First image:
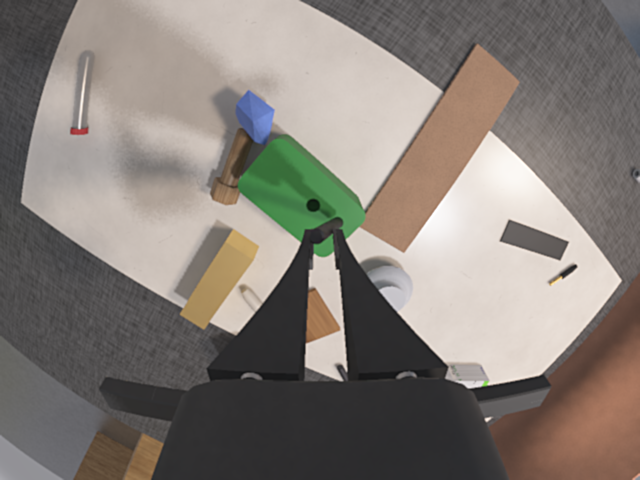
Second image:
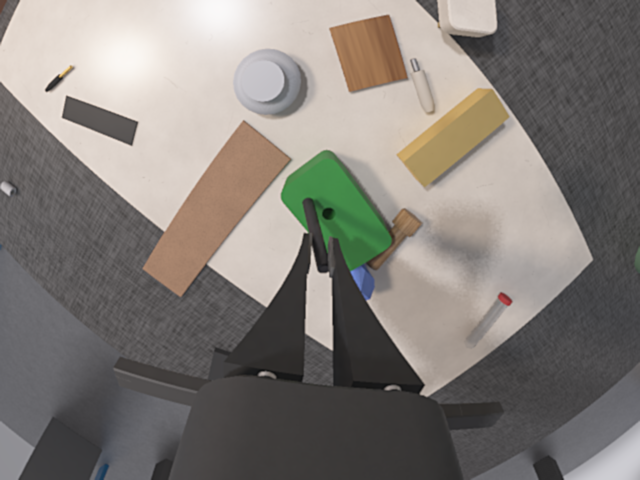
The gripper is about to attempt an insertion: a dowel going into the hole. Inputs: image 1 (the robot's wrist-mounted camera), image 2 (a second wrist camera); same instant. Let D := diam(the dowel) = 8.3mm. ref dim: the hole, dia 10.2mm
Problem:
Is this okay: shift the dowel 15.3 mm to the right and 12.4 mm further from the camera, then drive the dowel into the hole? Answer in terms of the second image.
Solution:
Not yet. Swing the dowel's rear end 10 degrees to the left and 16 degrees nearer to the camera, pivoting on its tip. Then make that move, and push it straight in.
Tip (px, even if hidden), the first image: (337, 222)
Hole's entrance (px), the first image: (313, 205)
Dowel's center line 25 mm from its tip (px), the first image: (331, 226)
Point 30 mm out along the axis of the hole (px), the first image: (312, 220)
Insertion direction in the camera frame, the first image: [0.00, -0.40, 0.92]
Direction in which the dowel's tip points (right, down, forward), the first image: [0.22, -0.16, 0.96]
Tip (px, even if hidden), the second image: (307, 201)
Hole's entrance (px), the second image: (328, 213)
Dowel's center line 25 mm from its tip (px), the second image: (313, 223)
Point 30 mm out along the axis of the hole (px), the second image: (329, 230)
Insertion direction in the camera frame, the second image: [0.00, -0.43, 0.90]
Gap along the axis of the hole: 8.5 mm
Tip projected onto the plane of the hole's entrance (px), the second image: (308, 197)
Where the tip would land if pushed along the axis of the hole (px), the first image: (337, 218)

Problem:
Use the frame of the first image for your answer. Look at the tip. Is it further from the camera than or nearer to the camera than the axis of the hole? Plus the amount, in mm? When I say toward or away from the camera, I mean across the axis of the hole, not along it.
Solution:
10.5 mm further

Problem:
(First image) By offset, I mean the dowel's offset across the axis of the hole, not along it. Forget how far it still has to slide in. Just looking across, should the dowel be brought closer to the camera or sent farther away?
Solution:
closer

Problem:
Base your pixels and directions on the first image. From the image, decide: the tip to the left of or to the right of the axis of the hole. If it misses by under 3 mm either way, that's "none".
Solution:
Right
